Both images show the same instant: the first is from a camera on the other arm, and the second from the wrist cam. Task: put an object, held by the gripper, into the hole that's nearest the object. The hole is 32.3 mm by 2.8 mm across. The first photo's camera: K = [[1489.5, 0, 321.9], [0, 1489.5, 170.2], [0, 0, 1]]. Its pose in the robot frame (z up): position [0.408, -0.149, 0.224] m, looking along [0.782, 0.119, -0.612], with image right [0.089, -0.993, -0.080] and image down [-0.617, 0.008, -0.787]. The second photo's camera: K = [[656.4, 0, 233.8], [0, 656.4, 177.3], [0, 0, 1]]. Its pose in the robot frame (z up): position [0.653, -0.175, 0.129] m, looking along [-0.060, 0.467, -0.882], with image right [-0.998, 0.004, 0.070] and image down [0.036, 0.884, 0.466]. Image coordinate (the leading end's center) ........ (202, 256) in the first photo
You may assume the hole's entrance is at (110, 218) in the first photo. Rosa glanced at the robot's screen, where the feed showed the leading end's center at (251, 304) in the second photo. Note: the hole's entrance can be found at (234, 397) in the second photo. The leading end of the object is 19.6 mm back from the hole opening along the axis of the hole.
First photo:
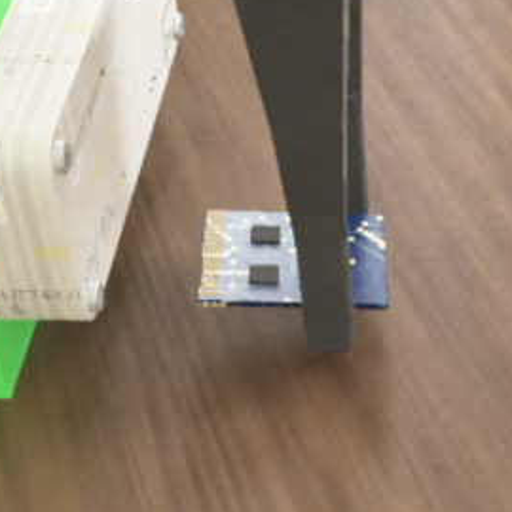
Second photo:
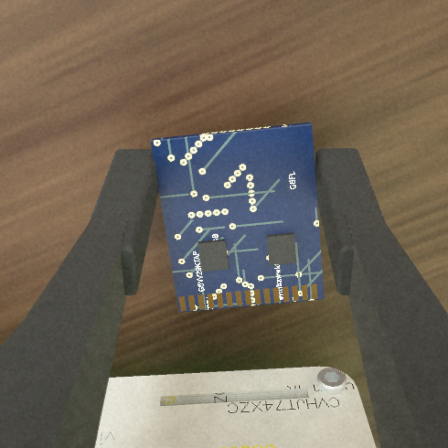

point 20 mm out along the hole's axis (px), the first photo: (202, 218)
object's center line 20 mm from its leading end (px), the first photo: (296, 258)
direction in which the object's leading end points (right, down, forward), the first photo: [-1.00, -0.03, -0.03]
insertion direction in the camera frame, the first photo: [-0.99, 0.01, 0.12]
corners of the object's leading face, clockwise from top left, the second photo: (179, 308), (323, 295), (324, 299), (179, 312)
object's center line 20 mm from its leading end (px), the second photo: (241, 219)
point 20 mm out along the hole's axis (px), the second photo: (234, 325)
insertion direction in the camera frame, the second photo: [0.00, 0.88, 0.47]
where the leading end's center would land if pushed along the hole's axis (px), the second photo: (250, 372)
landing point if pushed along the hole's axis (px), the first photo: (112, 256)
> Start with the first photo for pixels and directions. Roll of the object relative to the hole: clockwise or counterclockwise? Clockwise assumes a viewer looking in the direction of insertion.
clockwise
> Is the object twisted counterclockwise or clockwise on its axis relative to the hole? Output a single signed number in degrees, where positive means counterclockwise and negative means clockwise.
-4
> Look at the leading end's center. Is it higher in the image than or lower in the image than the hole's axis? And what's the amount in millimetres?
lower, 8.0 mm
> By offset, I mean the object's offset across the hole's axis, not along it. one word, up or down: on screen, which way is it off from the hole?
down
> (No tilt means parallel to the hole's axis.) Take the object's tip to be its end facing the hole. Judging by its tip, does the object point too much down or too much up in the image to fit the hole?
up
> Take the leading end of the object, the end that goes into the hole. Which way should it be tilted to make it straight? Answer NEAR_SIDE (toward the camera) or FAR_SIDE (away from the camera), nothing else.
FAR_SIDE
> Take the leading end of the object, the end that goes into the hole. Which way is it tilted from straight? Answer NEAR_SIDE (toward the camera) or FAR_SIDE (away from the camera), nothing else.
NEAR_SIDE
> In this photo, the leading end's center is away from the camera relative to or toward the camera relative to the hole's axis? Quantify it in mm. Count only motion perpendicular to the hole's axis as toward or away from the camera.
away, 1.4 mm
